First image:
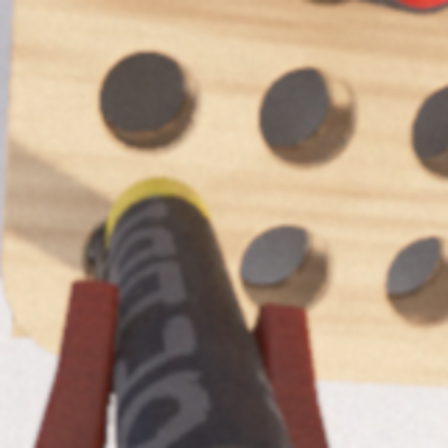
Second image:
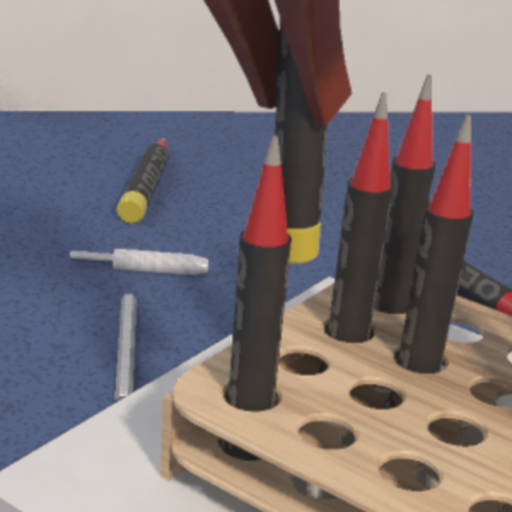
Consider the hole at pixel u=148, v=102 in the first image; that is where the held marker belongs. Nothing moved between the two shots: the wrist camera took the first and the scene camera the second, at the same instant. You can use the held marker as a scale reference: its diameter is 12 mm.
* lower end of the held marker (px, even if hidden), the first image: (159, 225)
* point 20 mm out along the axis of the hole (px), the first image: (160, 124)
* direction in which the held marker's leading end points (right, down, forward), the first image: [-0.09, -0.39, 0.92]
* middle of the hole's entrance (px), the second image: (303, 360)
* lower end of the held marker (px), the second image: (293, 254)
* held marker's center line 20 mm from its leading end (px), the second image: (298, 176)
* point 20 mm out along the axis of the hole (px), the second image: (311, 294)
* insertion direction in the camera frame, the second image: [-0.06, 0.82, 0.56]
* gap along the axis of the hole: 34 mm
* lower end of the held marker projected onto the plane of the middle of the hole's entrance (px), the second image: (280, 373)
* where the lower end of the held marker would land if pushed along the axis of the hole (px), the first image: (138, 168)
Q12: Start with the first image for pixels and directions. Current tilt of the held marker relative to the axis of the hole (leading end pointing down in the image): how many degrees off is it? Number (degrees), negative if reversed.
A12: -1
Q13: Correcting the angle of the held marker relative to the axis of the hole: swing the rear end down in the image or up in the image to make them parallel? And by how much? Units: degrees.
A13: 1° up
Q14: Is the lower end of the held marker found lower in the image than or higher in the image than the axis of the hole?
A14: lower
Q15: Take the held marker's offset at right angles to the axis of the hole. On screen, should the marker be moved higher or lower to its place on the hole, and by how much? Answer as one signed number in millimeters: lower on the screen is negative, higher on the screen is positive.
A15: +9 mm
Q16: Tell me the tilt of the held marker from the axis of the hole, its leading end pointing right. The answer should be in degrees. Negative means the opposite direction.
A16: +2
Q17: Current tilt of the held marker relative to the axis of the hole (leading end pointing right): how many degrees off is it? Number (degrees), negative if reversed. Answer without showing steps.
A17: +2
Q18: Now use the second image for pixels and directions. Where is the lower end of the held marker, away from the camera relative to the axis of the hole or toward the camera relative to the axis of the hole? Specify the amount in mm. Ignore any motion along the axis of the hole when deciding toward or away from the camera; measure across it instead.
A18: 8 mm toward
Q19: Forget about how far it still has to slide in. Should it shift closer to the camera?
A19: No
